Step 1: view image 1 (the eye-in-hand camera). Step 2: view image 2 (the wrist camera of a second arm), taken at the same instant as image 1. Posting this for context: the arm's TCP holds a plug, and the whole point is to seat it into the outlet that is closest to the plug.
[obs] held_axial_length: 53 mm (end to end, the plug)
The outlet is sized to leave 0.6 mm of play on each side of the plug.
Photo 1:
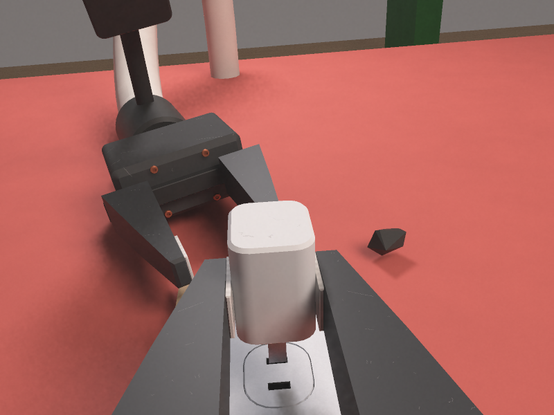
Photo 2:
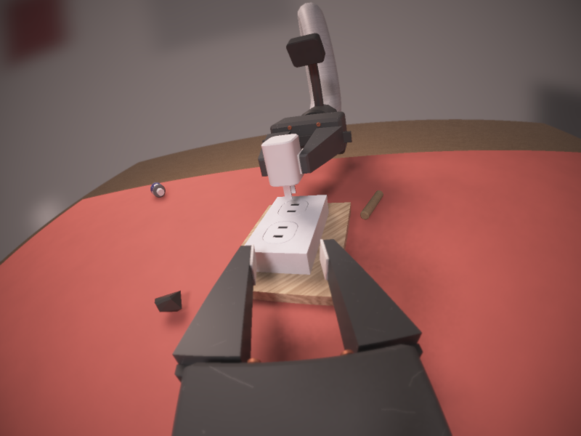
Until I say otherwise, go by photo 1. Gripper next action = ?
It's lined up and straight, so guide it straight in.
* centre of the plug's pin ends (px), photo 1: (276, 348)
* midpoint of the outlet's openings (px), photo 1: (278, 372)
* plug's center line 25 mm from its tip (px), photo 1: (273, 294)
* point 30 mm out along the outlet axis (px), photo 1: (274, 310)
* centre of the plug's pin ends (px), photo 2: (290, 196)
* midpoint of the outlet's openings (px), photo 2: (293, 207)
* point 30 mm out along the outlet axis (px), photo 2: (287, 177)
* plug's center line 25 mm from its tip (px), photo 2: (286, 170)
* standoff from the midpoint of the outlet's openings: 0.012 m
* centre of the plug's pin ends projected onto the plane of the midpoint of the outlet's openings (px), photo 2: (293, 207)
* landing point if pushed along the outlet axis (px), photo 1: (278, 372)
